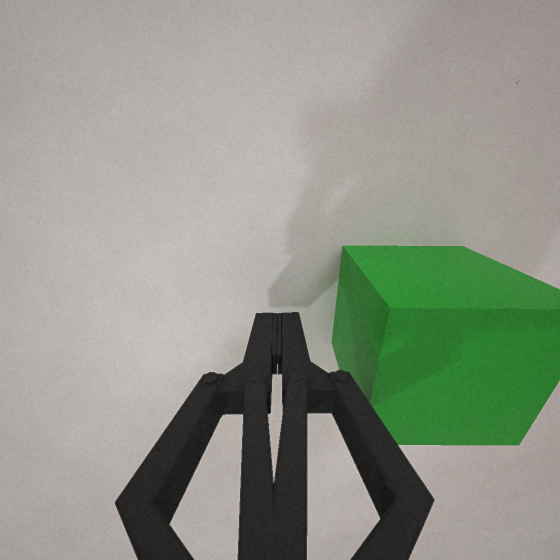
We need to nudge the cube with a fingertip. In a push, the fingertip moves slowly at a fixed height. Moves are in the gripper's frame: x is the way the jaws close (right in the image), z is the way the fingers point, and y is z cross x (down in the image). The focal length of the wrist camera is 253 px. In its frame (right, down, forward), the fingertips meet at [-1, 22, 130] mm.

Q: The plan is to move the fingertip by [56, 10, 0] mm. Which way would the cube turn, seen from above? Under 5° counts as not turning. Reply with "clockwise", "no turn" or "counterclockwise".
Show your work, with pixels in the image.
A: The push goes from [277, 321] to [384, 335].
In the image, it goes mostly right.
The center of mass is at [418, 332]. Projected to the push's height, it's at [400, 309].
The push's line passes below the center of mass.
Pushing right, below the center of mass, turns it counterclockwise.
Answer: counterclockwise
